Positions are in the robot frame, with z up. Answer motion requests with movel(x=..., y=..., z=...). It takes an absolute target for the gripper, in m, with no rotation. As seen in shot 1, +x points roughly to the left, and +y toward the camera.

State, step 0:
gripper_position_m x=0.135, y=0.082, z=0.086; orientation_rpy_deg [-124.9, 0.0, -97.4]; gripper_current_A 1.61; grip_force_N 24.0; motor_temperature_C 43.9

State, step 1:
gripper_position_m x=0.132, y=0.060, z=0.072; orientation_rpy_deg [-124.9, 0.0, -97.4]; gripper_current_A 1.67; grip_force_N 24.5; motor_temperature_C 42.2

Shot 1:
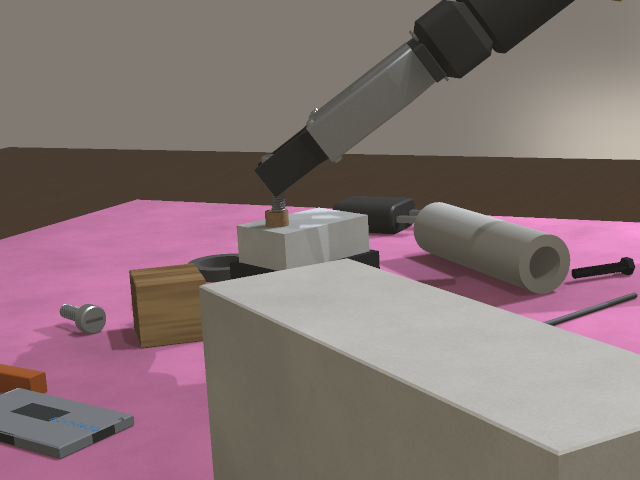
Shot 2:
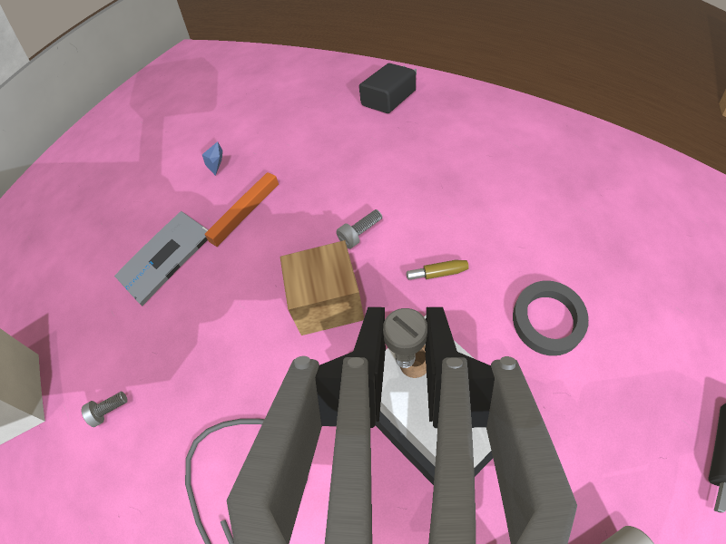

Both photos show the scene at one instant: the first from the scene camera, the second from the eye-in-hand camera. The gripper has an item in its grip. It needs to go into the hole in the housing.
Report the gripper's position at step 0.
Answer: x=0.135, y=0.082, z=0.086
